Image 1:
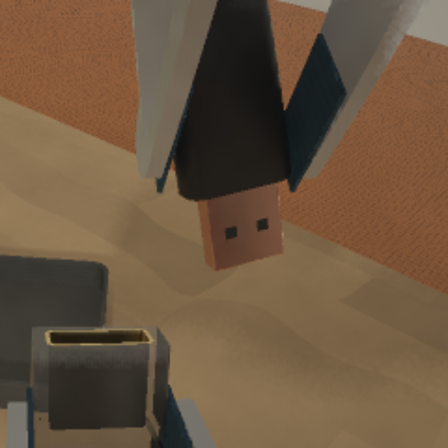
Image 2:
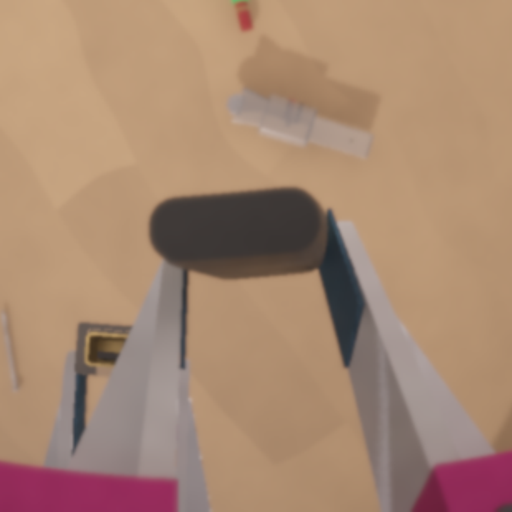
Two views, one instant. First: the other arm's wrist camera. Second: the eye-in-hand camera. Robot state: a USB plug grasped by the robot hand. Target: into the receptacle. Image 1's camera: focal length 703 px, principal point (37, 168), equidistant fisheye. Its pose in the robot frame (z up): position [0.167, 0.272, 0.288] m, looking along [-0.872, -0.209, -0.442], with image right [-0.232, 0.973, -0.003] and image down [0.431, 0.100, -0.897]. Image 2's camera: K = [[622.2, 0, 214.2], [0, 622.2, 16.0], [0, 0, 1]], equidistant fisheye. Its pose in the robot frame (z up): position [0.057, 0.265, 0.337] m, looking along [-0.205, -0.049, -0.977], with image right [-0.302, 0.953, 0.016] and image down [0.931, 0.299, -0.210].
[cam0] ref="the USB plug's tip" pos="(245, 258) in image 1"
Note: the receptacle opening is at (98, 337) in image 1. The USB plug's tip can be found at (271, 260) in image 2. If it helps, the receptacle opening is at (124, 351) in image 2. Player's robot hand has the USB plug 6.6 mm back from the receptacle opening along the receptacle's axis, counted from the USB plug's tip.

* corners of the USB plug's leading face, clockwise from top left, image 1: (205, 263), (272, 245), (284, 253), (215, 272)
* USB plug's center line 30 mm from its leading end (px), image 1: (219, 69)
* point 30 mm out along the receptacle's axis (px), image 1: (103, 104)
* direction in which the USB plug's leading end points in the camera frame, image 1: [0.20, 0.96, 0.21]
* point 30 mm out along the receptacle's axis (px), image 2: (104, 339)
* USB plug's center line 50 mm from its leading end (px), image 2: (234, 226)
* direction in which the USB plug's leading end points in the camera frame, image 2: [0.16, 0.44, 0.88]
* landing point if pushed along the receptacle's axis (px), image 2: (267, 267)
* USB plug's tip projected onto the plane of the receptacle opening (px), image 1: (242, 299)
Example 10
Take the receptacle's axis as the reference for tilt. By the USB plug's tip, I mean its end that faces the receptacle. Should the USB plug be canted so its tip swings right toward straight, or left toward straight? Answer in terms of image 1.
Left
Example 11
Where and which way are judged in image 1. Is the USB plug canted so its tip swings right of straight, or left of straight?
Right
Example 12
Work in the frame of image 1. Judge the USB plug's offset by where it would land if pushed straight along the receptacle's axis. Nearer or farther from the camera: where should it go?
nearer
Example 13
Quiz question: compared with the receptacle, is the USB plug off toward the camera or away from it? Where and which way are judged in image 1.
Away from it
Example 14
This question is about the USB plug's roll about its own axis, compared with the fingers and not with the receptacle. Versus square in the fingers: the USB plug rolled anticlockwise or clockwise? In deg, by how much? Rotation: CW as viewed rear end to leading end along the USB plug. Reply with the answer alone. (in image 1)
anticlockwise, 5°
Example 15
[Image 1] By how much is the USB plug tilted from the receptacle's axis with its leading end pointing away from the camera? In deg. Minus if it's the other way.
10
